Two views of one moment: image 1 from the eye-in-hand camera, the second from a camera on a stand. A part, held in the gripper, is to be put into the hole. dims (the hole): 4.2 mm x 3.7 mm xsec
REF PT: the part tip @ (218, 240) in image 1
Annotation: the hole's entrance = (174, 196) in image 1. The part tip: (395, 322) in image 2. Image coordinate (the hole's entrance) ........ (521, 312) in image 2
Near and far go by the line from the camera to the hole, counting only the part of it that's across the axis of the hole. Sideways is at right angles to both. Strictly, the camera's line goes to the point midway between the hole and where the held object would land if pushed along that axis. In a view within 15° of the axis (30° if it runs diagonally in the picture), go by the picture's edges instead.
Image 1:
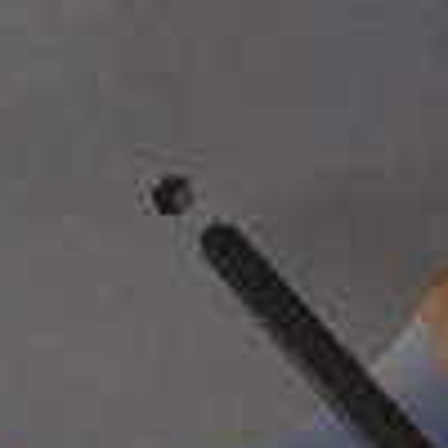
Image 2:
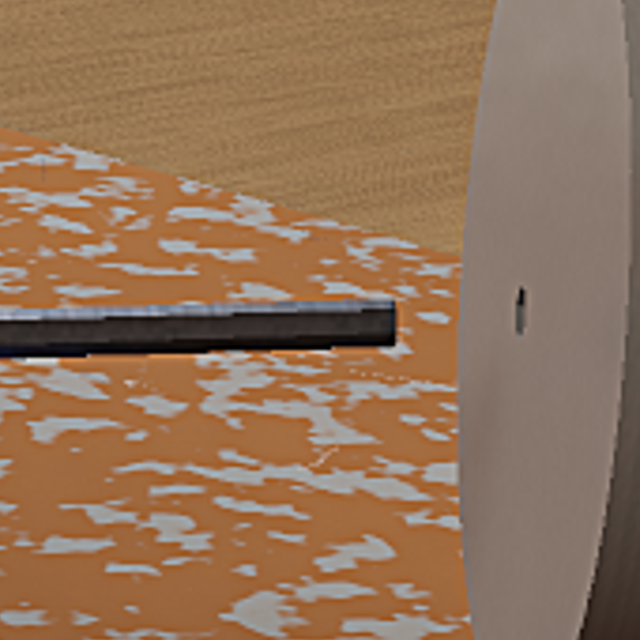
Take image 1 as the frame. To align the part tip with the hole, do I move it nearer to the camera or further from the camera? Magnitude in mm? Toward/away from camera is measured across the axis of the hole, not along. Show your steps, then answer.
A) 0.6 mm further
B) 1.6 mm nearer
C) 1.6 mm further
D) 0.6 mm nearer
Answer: Image 1: tip at (218, 240), hole at (174, 196)
Image 2: tip at (395, 322), hole at (521, 312)
Let g be the gap along the axis, d the offset away from image 1's camera, and s the offset to the right in image 1
s ≈ 1.5 mm
In image 1 it looks 5.0 mm out along the axis: 0.39 g + 0.92 d - 0.01 s = 5.0
In image 2 it looks 9.3 mm out along the axis: 0.98 g + 0.19 d + 0.02 s = 9.3
Solving: g = 9.2 mm, d = 1.6 mm
Answer: B
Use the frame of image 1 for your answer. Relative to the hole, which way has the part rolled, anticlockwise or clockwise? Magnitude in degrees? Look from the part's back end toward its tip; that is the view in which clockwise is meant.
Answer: Unclear from this view: probably between 27° clockwise and 1° anticlockwise. A closer look or another angle would help.
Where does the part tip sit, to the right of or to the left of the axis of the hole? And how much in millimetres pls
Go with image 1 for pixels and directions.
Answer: Right, 1.5 mm
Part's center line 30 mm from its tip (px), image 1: (352, 396)
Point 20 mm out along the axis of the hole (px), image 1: (222, 283)
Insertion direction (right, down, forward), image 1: [-0.07, -0.28, 0.96]
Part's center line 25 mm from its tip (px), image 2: (58, 332)
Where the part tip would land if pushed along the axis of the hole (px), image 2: (515, 329)
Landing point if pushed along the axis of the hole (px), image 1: (196, 202)
